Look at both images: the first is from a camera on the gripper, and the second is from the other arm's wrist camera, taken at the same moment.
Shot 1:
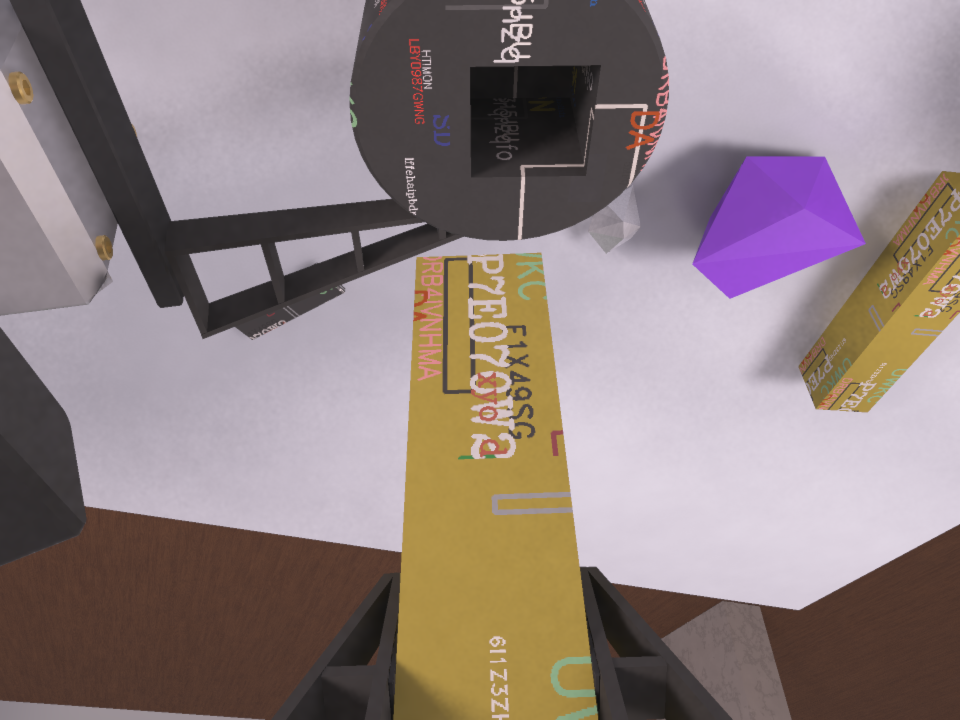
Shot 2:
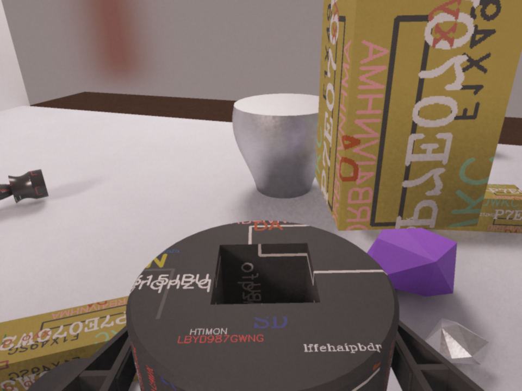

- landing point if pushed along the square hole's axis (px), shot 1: (477, 221)
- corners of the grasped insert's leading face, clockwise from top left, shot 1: (416, 257), (541, 252), (537, 336), (426, 340)
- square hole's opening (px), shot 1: (531, 124)
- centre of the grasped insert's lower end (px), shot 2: (385, 198)
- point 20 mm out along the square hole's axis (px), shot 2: (263, 198)
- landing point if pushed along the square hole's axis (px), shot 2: (371, 297)
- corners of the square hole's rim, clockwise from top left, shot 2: (219, 244), (307, 243), (320, 302), (210, 304)
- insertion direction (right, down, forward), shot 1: [-0.02, -0.76, 0.65]
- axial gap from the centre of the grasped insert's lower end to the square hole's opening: 24.6 mm
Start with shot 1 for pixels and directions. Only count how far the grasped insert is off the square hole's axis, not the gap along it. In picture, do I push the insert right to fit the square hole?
Yes
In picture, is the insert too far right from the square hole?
No
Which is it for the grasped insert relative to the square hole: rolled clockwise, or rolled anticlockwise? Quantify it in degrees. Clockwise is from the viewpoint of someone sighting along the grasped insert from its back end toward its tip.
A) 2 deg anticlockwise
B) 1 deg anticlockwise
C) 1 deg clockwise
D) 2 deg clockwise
A
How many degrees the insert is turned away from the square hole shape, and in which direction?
2° counterclockwise
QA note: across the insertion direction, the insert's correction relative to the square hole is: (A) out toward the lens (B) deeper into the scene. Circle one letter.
A
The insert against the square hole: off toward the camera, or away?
away
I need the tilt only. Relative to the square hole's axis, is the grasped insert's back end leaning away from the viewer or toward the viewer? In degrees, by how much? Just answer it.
0 deg
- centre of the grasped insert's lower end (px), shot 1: (480, 299)
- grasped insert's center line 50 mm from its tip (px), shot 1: (488, 526)
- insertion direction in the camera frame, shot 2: [0.02, 0.90, 0.43]
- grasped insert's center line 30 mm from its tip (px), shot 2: (407, 32)
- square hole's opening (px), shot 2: (264, 270)
